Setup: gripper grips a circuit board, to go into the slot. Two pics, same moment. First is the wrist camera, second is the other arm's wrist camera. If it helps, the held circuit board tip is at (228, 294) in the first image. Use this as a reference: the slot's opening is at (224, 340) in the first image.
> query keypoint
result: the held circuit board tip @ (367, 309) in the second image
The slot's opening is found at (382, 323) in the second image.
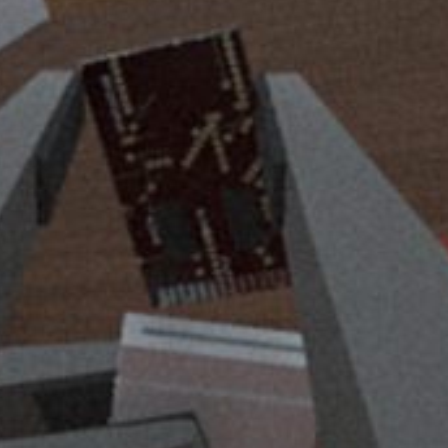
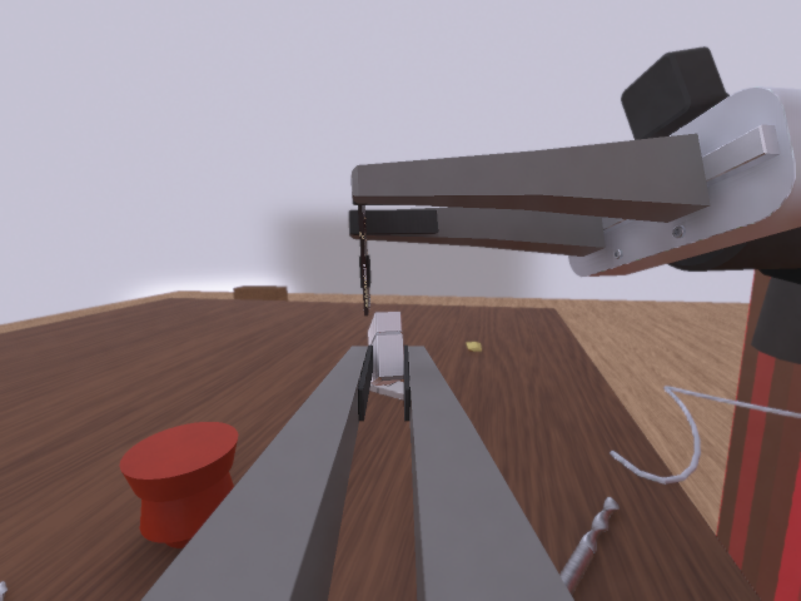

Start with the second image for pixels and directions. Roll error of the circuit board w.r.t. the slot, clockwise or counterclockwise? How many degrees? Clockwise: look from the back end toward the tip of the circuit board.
Clockwise, 7 degrees
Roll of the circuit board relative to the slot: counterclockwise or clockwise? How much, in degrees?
Clockwise, 7 degrees
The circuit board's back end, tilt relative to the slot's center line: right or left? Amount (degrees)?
0 degrees
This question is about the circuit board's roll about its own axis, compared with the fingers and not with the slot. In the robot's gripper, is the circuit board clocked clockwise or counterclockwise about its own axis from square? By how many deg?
Clockwise, 7 degrees
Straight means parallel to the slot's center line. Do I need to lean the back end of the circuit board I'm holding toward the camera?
No.
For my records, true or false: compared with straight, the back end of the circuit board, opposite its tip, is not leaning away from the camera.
True
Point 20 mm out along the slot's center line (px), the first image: (239, 246)
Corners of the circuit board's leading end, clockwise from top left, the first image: (153, 304), (306, 279), (306, 284), (152, 309)
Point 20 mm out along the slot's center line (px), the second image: (379, 276)
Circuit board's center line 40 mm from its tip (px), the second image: (362, 209)
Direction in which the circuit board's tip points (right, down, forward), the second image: [0.04, 0.99, 0.14]
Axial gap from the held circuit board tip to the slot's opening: 6 mm
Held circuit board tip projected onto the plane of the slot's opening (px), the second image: (368, 323)
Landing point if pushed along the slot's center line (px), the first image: (224, 321)
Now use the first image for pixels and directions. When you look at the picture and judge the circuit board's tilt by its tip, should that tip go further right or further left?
The tip should go further left.
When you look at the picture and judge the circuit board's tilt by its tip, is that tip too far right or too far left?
The tip is too far right.
